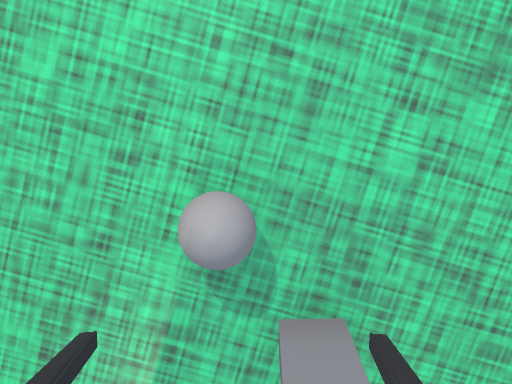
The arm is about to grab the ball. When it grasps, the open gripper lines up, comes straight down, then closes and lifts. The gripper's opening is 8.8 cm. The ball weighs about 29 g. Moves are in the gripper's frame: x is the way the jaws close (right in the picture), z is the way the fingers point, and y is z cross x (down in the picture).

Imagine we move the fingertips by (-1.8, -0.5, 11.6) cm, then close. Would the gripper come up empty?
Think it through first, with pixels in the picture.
Open fingertips: (138, 232) and (292, 232)
Their height above the table: 2.7 cm
Way in: clear.
The fingers overlap it by 1.9 cm from their tips.
Width at the pads: 4.3 cm
Once gripped, the pads press on it about 10° from head-on.
Weight: about 29 g
Center of mass: (217, 230), 0.0 cm horizontally from the middle of where it's gripped
The pads can hold that.
Answer: No

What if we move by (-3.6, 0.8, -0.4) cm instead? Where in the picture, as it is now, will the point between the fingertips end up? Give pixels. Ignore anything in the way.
(119, 369)

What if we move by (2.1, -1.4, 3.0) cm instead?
(291, 268)

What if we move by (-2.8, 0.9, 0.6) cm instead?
(152, 353)

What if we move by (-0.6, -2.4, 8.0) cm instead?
(231, 213)

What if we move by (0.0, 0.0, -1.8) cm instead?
(228, 370)

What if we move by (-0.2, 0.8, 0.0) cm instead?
(226, 361)

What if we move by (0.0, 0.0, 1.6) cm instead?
(235, 318)

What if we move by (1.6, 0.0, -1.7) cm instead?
(283, 369)
